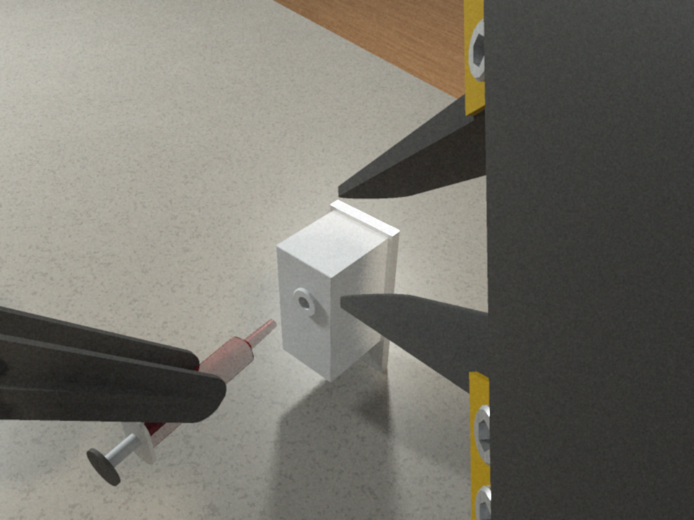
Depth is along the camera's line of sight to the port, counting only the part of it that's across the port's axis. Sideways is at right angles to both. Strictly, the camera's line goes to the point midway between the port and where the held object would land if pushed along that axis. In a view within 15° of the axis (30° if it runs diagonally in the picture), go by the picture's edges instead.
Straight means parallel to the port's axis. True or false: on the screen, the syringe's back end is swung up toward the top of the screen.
False

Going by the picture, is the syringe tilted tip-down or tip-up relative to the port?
tip-up

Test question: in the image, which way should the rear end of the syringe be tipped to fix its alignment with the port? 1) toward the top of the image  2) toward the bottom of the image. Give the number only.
1

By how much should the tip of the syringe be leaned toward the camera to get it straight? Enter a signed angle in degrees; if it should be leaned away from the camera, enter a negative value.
3°

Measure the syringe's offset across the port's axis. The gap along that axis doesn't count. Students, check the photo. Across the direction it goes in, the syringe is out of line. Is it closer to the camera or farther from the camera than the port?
Farther

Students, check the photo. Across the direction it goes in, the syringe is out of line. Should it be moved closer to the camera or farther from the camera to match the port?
Closer

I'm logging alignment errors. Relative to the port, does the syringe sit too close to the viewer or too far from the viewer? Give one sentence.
It sits too far from the viewer.
